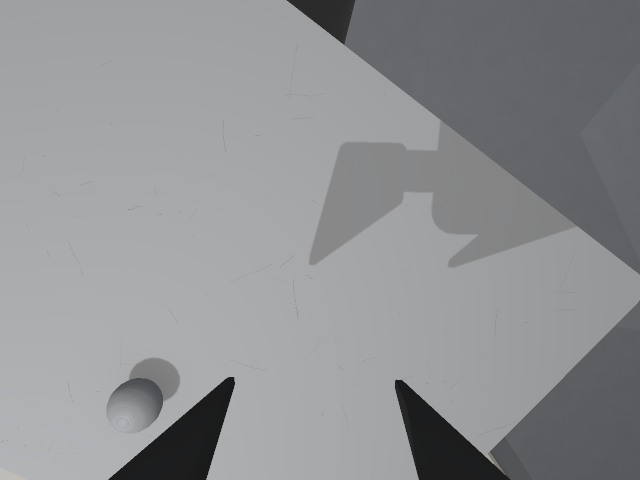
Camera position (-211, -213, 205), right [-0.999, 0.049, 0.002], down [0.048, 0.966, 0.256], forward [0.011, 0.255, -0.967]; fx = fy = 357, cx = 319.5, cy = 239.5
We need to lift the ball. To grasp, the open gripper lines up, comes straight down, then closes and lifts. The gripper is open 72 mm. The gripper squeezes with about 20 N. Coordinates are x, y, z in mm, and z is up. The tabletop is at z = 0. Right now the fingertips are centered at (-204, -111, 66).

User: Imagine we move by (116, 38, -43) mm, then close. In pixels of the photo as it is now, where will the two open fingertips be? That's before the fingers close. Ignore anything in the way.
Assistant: (64, 398) and (185, 400)

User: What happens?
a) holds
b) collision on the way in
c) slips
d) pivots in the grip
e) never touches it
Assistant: c
